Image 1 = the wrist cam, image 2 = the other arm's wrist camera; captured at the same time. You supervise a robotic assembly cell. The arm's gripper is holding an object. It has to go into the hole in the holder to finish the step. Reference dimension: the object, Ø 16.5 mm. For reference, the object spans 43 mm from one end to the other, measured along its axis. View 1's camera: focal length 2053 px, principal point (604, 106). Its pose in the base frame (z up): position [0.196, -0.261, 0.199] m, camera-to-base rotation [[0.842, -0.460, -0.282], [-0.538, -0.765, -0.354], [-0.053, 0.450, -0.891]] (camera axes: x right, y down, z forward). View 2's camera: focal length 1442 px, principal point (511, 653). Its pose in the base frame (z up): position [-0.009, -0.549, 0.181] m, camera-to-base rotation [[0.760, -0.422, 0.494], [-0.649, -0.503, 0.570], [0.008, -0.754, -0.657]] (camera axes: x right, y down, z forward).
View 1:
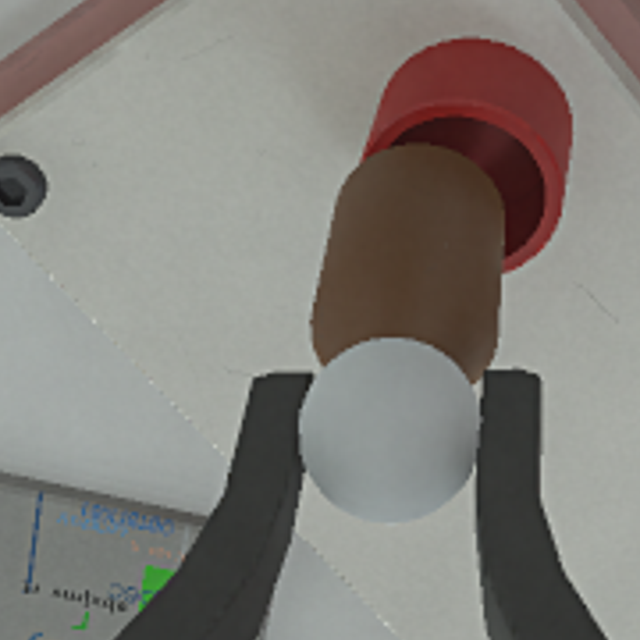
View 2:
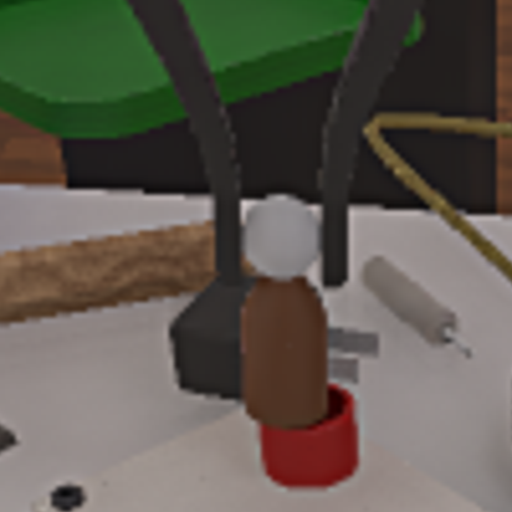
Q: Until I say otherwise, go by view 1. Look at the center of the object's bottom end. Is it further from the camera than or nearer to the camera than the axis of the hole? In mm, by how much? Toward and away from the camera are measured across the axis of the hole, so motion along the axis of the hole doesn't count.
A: 3.3 mm further

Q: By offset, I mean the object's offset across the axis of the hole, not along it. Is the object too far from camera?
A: Yes

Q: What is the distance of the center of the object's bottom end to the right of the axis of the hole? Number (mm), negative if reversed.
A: -3.1

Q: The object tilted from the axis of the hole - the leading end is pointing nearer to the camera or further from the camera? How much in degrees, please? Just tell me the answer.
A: 2 degrees further

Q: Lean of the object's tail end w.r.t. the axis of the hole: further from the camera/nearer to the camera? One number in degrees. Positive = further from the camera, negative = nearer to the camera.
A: -2

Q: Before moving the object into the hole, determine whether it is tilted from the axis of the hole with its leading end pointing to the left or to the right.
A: left

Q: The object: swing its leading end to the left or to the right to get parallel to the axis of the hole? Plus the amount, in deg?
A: 3 degrees right
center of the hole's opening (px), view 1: (459, 193)
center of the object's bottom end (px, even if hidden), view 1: (420, 218)
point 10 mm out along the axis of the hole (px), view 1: (447, 246)
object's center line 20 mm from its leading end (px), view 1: (405, 326)
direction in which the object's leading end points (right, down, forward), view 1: [-0.02, -0.43, 0.90]
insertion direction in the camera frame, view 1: [0.05, -0.45, 0.89]
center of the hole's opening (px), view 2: (305, 404)
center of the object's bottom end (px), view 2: (286, 409)
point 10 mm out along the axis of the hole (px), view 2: (301, 360)
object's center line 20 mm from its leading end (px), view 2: (283, 317)
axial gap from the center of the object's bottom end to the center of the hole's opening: 0.7 mm
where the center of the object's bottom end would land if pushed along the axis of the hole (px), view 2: (286, 412)
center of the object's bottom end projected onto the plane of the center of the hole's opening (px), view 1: (421, 214)

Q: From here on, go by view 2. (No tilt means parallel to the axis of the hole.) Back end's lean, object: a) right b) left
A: a

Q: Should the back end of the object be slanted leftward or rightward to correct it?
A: It should be slanted leftward.
